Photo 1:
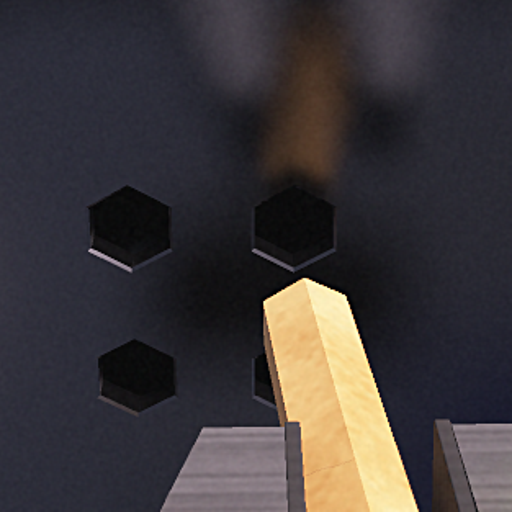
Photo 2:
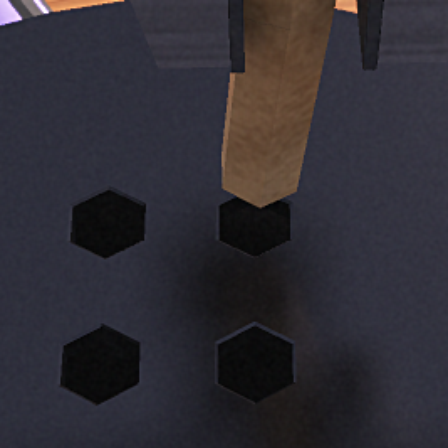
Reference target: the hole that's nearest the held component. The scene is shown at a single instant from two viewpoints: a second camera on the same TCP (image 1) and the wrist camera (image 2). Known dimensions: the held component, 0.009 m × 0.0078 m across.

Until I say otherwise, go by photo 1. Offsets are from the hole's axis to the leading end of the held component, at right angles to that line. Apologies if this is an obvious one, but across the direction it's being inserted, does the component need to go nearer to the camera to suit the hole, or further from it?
nearer

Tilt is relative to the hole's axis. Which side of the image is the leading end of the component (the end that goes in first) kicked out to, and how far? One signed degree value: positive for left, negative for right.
6°

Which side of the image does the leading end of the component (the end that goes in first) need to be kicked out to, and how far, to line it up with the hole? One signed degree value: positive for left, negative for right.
-6°
